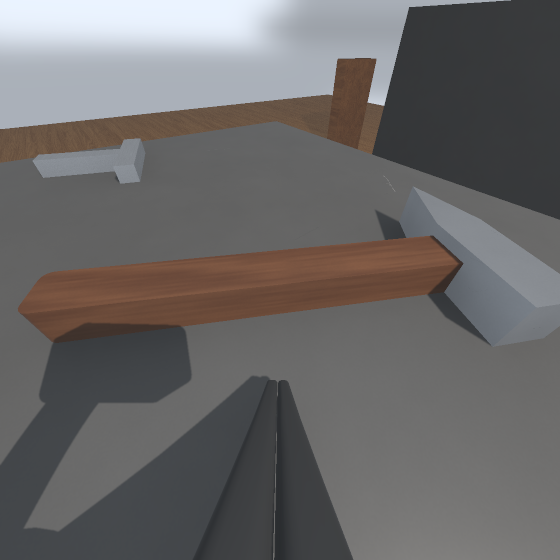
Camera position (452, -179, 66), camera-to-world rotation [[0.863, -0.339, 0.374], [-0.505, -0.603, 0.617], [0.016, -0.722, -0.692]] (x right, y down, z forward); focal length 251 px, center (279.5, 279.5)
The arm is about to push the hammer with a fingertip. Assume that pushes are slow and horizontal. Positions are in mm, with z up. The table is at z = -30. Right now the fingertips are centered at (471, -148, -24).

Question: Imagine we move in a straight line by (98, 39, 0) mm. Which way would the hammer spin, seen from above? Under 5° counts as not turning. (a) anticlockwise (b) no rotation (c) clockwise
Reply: c
